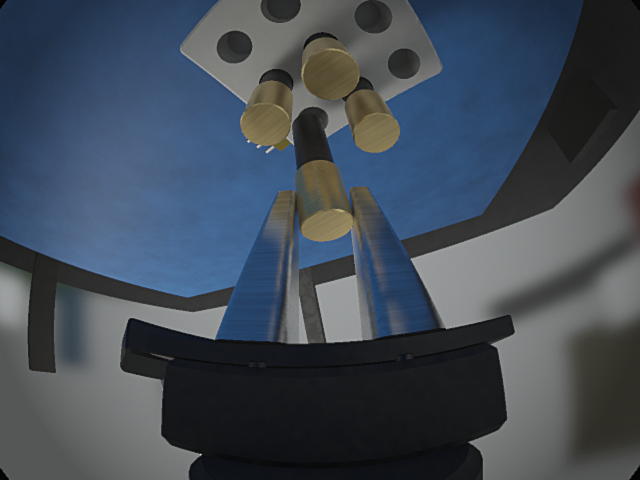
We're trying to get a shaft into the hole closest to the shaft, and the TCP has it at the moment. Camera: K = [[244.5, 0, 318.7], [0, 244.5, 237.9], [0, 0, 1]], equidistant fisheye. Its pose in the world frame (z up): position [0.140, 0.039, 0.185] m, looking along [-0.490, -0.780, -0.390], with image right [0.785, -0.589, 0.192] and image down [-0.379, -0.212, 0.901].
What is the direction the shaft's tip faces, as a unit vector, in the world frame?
[-0.05, -0.15, -0.99]
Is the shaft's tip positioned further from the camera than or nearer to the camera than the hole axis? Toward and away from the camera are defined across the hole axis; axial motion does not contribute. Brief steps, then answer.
Tip at (307, 124), hole at (312, 120)
Gap along the axis ≈ 9.8 mm
Pushed straight in, it lands at (306, 116)
Its miss has a component of 4.6 px nearer to the camera
Scale that way ≈ 1.53 px/mm
Offset = 4.6 / 1.53 = 3.0 mm
Answer: Nearer
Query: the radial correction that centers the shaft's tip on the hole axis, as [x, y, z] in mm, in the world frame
[0.8, -4.2, 1.0]
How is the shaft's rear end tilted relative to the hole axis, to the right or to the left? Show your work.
Tip at (307, 124)
50 mm back along its center line: (320, 193)
If it were straight, that would be at (309, 190)
The difference has a component of 11.5 px to the right
At about 2.66 px/mm, that's 11.5 / 2.66 = 4.3 mm
Its rear end leans asin(4.3 / 50) = 5° that way, so its tip points to the left
Answer: Right
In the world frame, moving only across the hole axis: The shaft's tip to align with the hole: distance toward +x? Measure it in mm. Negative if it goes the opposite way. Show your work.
Move to the right ≈ 3.3 mm, along [0.80, -0.59, 0.14]
Move further from the camera ≈ 3.0 mm, along [-0.60, -0.78, 0.18]
x: 3.3 × 0.8 + 3.0 × -0.6 = 0.8 mm
Answer: 0.8
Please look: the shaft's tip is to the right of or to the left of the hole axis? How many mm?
3.3 mm left
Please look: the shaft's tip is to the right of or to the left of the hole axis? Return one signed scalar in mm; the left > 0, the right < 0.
3.3
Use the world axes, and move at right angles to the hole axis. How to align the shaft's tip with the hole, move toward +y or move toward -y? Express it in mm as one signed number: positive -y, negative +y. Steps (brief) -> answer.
Move to the right ≈ 3.3 mm, along [0.80, -0.59, 0.14]
Move further from the camera ≈ 3.0 mm, along [-0.60, -0.78, 0.18]
y: 3.3 × -0.59 + 3.0 × -0.78 = -4.3 mm
Answer: 4.3
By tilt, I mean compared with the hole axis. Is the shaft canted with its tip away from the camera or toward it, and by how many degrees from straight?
Tip toward the camera, 2°
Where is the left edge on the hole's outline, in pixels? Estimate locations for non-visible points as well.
(297, 121)
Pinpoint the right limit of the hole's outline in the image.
(328, 119)
